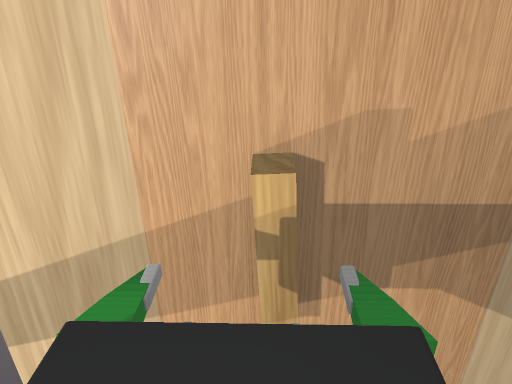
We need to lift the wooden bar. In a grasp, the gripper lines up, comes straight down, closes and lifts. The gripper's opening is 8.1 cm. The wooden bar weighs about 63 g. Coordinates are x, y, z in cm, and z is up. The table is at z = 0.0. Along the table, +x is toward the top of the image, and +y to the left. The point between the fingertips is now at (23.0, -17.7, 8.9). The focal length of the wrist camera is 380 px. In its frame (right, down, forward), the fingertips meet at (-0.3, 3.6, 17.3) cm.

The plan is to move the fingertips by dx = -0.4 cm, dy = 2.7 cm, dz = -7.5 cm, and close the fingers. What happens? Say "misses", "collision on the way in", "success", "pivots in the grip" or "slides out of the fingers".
collision on the way in

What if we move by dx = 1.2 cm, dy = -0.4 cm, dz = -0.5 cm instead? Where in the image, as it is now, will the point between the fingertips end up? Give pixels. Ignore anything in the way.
(259, 243)

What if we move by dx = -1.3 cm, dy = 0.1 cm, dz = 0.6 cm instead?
(246, 302)

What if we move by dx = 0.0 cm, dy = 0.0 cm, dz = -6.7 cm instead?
(255, 200)

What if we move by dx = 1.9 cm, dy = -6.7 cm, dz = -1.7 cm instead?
(395, 218)

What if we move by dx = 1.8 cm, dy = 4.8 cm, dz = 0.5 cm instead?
(135, 243)

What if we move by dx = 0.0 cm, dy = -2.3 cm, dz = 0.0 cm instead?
(300, 271)

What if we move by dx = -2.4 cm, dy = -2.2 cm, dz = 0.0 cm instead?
(297, 310)

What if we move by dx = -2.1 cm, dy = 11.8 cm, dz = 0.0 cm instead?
(10, 298)
